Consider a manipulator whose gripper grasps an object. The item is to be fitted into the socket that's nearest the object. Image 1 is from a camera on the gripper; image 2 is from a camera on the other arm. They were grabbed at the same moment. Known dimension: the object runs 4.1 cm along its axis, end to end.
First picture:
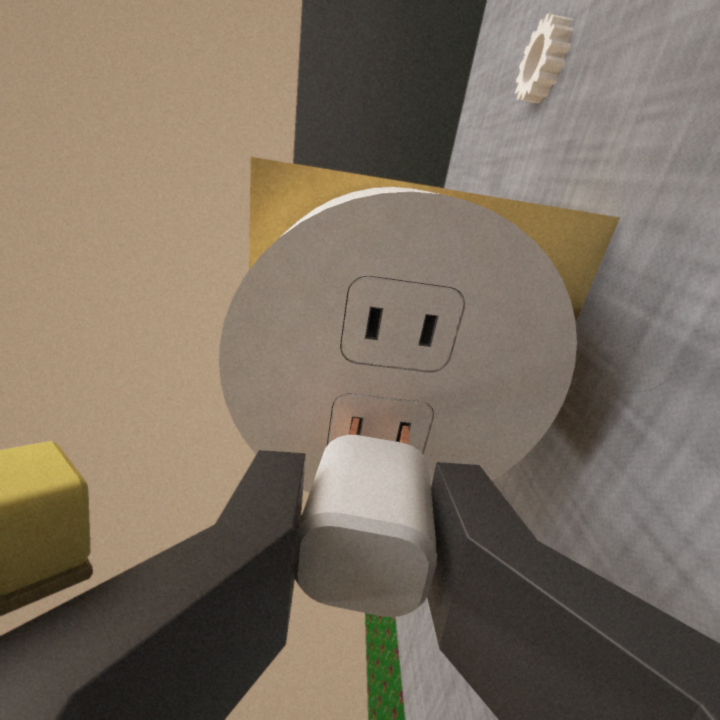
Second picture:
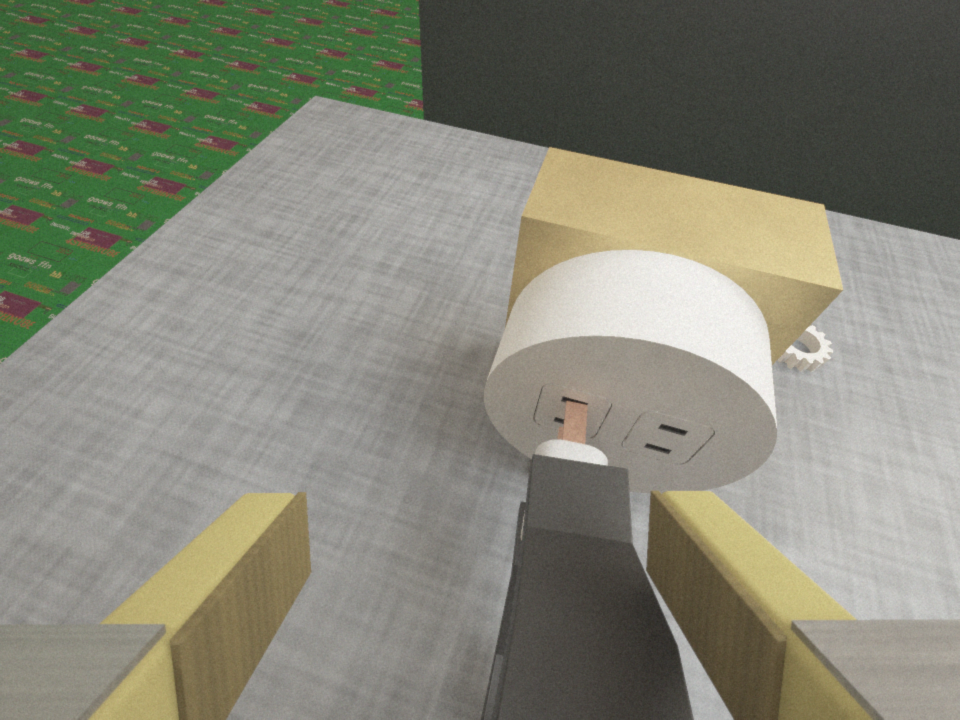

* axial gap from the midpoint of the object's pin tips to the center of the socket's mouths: 1.4 mm
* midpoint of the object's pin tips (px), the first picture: (379, 431)
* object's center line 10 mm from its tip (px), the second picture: (570, 442)
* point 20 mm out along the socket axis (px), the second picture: (557, 469)
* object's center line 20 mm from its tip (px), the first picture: (372, 482)
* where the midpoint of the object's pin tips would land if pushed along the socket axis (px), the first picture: (379, 428)
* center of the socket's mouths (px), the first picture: (379, 431)

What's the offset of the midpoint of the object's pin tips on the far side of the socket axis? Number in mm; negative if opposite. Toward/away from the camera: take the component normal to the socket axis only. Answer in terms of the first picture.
-1.1

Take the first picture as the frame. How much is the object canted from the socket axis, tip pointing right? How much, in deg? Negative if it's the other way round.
7.5

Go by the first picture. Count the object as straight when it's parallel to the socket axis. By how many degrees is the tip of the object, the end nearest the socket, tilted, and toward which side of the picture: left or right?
7.5° to the right
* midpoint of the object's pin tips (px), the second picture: (572, 416)
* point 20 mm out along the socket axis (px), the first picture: (385, 489)
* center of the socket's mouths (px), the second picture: (570, 412)
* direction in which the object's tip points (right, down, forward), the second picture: [0.21, -0.68, 0.70]

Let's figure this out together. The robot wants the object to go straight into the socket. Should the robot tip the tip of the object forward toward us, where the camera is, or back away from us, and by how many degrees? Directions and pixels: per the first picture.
Forward toward us, 6.3 degrees.

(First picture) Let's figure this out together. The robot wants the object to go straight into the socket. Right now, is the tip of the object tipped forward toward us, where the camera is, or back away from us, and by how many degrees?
Back away from us, 6.3 degrees.
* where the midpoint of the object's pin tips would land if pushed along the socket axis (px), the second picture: (573, 413)

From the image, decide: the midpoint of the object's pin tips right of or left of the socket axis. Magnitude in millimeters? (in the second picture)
right, 1.0 mm

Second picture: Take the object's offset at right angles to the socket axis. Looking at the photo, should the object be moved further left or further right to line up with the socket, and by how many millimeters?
Further left, 1.0 mm

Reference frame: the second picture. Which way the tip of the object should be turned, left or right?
It should be turned to the right.

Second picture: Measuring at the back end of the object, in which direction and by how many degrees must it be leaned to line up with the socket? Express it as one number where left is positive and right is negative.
+4.9°
